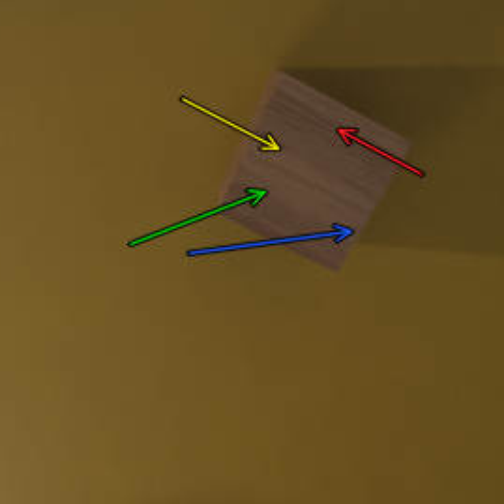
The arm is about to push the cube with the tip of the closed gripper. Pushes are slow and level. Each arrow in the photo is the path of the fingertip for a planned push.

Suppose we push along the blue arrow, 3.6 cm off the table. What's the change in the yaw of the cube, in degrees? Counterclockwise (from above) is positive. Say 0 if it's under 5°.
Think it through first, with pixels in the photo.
The push goes from (189, 253) to (350, 231).
In the photo, it goes mostly right.
The center of mass is at (304, 168). Projected to the push's height, it's at (307, 173).
The push's line passes below the center of mass.
Pushing right, below the center of mass, turns it counterclockwise.
Answer: 29
